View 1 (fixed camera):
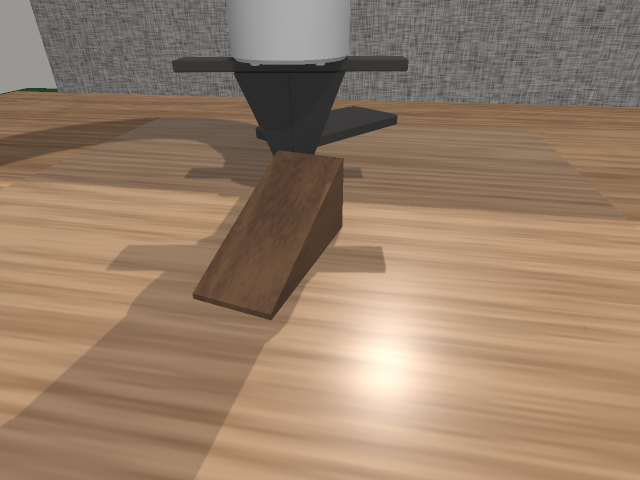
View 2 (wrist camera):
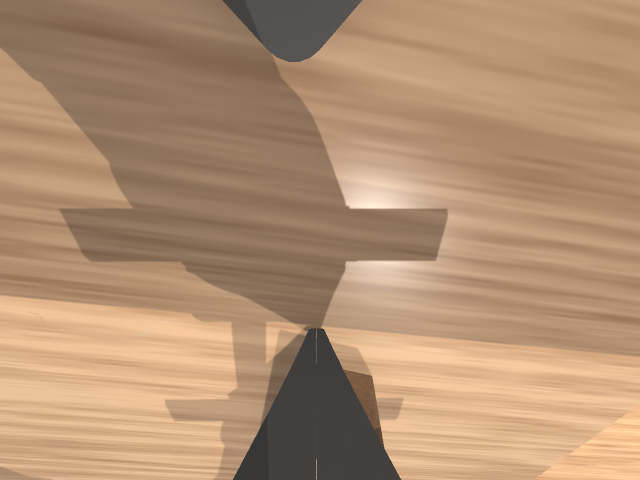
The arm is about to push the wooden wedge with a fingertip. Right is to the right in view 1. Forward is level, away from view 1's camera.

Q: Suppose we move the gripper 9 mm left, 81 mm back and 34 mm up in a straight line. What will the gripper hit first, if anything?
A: The wooden wedge
